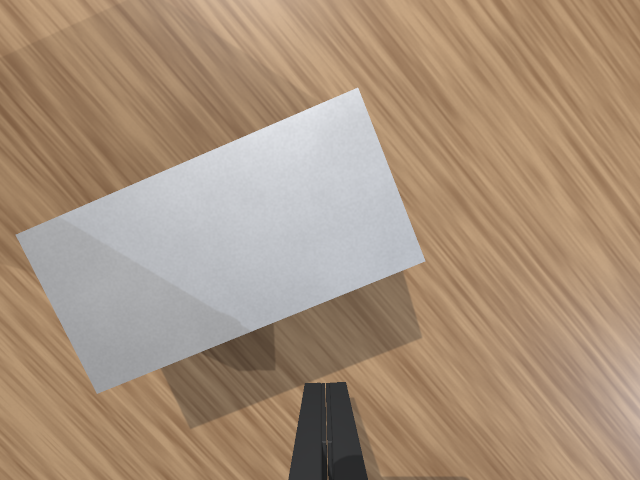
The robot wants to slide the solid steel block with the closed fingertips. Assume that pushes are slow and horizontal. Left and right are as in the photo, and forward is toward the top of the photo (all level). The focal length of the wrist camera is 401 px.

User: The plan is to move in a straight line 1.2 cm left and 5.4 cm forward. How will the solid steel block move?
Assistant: It slides, and turns counterclockwise by about 20° (seen from above).
